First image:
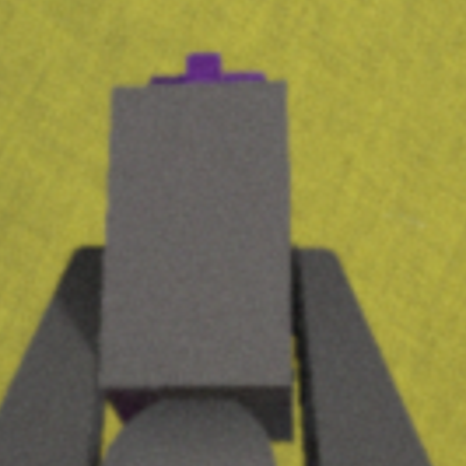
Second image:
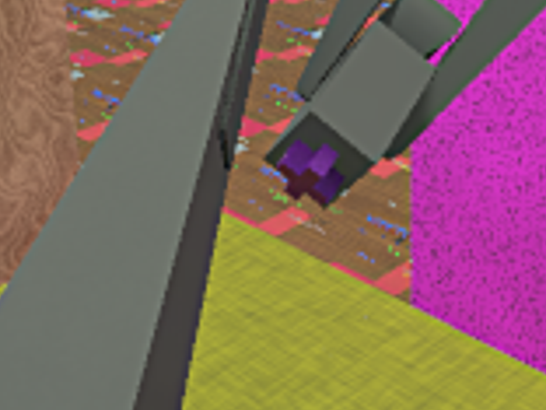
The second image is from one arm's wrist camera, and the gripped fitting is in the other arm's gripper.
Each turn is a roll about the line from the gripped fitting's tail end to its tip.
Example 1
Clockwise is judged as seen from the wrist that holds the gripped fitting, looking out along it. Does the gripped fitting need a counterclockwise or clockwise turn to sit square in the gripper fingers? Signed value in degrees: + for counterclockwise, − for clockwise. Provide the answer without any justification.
-5
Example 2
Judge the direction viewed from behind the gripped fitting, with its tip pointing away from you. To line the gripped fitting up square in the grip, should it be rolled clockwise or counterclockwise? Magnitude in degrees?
clockwise, 5°
